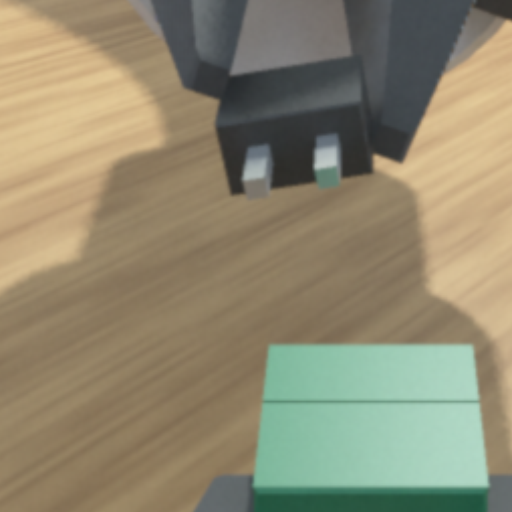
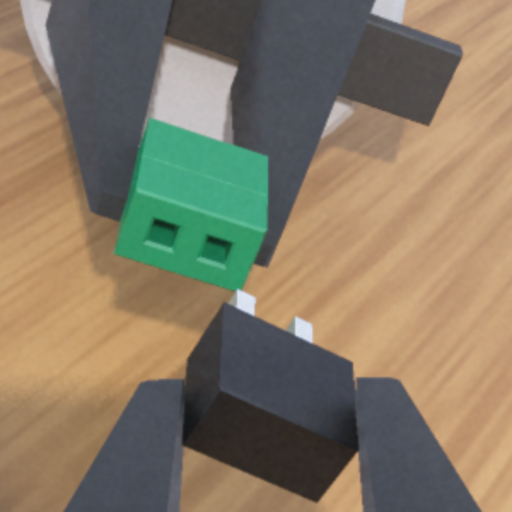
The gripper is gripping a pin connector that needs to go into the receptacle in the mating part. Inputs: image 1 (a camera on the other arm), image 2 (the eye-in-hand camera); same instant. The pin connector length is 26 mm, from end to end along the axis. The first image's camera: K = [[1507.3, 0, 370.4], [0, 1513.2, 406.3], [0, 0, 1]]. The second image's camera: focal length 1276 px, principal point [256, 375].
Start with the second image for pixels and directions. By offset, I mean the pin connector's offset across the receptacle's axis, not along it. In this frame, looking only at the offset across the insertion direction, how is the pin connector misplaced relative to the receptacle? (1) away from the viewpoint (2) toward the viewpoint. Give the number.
2

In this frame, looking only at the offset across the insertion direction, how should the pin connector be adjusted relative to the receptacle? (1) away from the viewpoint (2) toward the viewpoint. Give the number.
1

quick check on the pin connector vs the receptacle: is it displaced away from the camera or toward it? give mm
toward the camera, 7 mm

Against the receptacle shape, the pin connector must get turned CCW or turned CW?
CCW

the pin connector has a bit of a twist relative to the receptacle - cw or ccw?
cw

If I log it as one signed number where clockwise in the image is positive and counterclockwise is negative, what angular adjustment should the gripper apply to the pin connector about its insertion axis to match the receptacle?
-9°

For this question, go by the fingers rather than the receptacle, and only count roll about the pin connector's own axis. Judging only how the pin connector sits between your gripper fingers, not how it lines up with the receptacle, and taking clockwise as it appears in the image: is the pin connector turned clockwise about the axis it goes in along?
Yes

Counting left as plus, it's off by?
-11 mm

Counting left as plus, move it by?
11 mm

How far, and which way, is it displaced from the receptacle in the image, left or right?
11 mm right
